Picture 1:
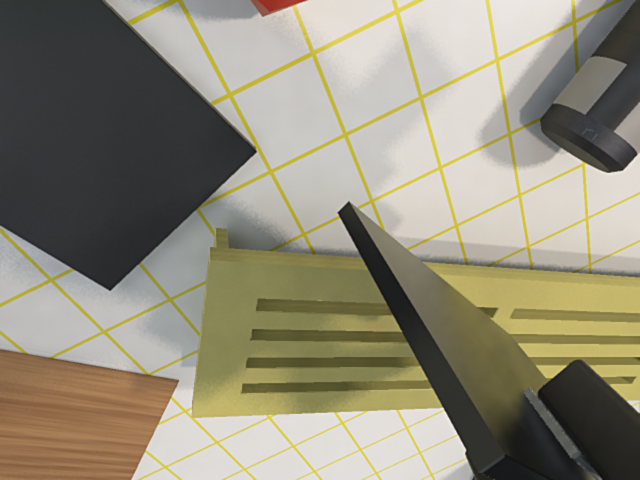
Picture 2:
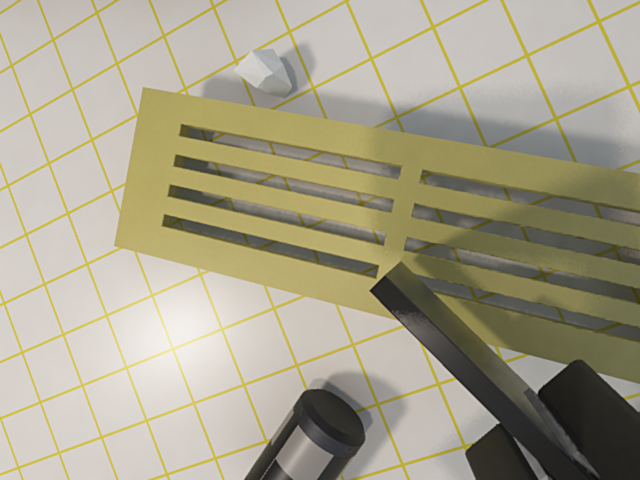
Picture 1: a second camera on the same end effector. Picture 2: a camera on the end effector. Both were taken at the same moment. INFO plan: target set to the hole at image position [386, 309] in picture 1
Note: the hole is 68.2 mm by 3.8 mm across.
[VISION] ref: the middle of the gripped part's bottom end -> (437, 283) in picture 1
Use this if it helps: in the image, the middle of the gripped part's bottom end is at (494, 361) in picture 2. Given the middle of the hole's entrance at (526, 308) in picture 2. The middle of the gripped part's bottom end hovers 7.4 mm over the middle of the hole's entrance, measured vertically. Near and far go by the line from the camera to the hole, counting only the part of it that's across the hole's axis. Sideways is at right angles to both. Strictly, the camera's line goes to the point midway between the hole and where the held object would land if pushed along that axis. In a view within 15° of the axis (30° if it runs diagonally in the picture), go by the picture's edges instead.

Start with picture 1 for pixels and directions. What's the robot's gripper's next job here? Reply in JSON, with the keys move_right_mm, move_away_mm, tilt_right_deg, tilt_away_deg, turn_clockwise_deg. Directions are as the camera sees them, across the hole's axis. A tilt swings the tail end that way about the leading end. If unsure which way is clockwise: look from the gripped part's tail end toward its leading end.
{"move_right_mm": -14.1, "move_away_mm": 6.0, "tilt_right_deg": 1, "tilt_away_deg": -2, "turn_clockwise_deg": -32}
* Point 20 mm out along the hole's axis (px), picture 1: (417, 366)
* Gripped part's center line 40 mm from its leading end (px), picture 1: (547, 432)
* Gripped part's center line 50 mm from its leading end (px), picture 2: (552, 453)
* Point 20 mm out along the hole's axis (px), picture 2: (549, 324)
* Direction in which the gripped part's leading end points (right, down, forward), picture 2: [0.22, 0.01, 0.97]
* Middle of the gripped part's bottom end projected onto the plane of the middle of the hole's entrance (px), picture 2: (489, 353)
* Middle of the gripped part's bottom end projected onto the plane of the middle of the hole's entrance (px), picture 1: (424, 266)
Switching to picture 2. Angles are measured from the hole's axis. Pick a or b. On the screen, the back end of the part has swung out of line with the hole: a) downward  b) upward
b
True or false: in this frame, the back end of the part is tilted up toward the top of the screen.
True
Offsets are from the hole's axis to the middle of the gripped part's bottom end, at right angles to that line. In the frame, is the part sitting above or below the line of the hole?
Below
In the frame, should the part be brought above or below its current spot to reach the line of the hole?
Above
